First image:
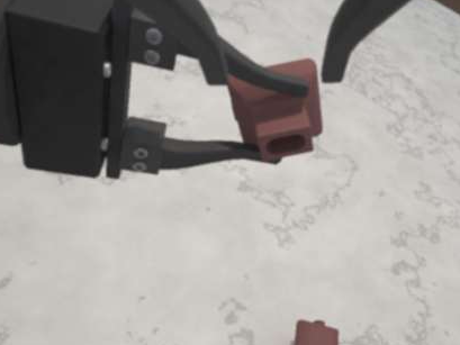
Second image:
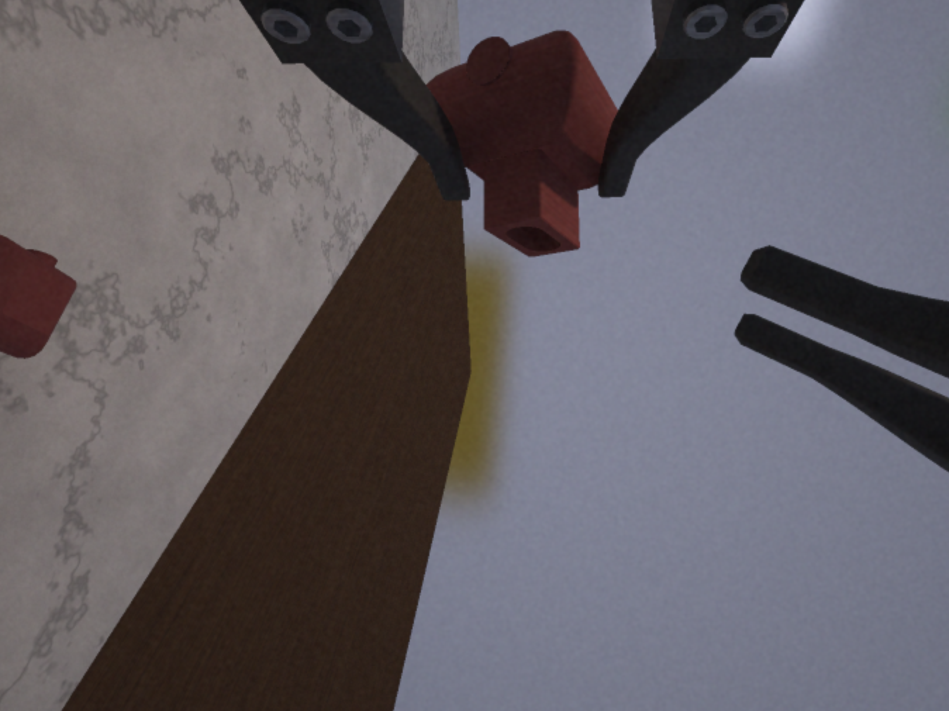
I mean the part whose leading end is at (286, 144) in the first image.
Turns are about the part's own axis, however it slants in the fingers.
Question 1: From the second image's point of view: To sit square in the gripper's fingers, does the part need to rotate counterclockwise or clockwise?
clockwise
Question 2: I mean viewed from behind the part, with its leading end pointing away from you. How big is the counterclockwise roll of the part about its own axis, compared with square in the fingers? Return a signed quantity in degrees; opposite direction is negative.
-26.1
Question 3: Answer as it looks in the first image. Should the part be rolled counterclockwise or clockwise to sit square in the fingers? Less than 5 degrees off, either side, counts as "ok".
clockwise
